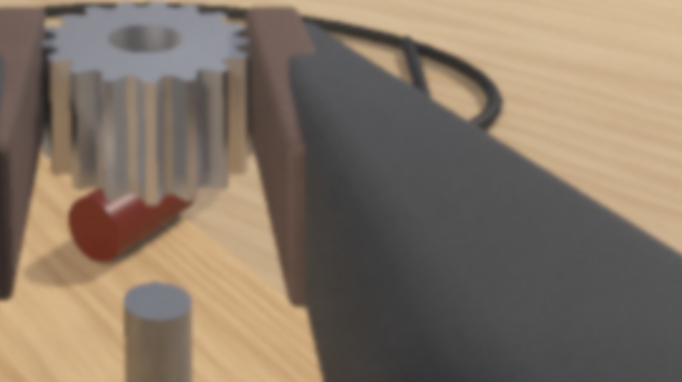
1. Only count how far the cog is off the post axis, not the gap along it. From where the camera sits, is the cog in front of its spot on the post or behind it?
in front
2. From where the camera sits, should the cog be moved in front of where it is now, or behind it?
behind
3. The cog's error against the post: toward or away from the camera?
Toward
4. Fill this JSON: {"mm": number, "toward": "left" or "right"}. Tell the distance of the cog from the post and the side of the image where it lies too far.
{"mm": 0.8, "toward": "left"}
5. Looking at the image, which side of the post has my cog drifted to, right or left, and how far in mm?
Left, 0.8 mm
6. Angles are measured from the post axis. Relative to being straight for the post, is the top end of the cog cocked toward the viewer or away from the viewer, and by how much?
Toward the viewer, 3°
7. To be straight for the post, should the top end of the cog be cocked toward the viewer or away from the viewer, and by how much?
Away from the viewer, 3°
